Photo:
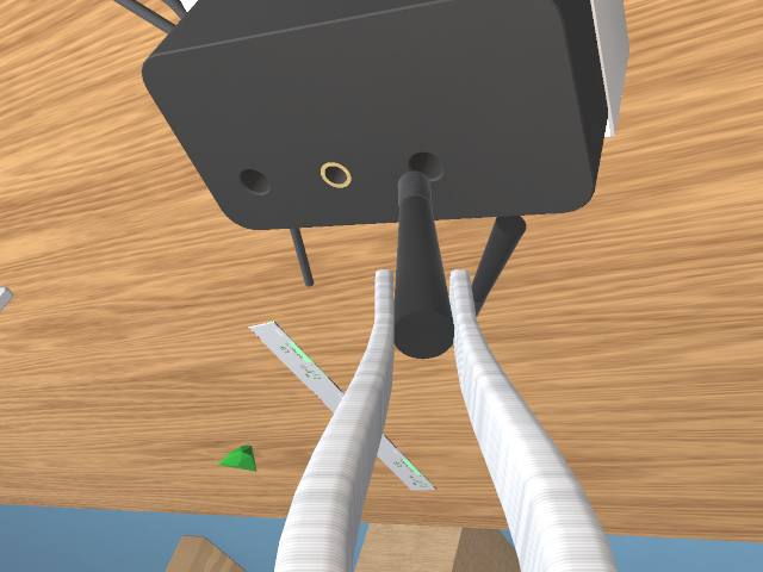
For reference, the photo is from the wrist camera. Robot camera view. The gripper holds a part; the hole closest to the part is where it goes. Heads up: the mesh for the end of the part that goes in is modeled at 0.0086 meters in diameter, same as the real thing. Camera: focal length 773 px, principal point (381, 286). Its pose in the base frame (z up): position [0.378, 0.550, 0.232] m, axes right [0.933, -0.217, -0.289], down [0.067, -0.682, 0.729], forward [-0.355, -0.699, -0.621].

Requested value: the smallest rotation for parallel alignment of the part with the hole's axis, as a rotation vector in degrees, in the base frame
[9, -19, 0]
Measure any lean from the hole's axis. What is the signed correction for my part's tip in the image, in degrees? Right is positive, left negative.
12°
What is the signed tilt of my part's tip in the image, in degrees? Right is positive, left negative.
-12°
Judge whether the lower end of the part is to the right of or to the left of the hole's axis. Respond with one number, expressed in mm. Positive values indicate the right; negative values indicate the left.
-1.6
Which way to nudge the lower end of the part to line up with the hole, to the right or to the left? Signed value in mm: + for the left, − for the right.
-1.6
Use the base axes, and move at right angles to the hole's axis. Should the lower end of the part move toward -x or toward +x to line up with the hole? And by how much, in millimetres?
+x, 3.9 mm
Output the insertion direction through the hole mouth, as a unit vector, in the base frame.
[0.00, 0.00, -1.00]
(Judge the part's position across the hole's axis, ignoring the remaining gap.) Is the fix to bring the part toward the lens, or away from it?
Toward the lens, 5.4 mm.
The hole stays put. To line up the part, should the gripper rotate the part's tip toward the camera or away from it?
Rotate the tip 17° toward the camera.
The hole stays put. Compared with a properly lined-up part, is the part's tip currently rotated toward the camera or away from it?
The tip is rotated 17° away from the camera.
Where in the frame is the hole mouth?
(426, 167)
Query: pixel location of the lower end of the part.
(413, 182)
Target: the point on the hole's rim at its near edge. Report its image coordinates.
(431, 155)
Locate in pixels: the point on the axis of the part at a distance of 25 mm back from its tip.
(417, 232)
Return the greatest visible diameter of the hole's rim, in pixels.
34 px
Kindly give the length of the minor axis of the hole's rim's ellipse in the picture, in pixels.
25 px
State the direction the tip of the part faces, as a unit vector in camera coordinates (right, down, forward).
[0.00, -0.59, 0.81]
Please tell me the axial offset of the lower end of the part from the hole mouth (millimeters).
1.4 mm
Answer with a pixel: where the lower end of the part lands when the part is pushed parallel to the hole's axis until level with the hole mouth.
(415, 178)
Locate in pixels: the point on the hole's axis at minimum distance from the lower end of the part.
(425, 170)
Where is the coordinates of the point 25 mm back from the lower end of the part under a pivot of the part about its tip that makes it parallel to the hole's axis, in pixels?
(387, 247)
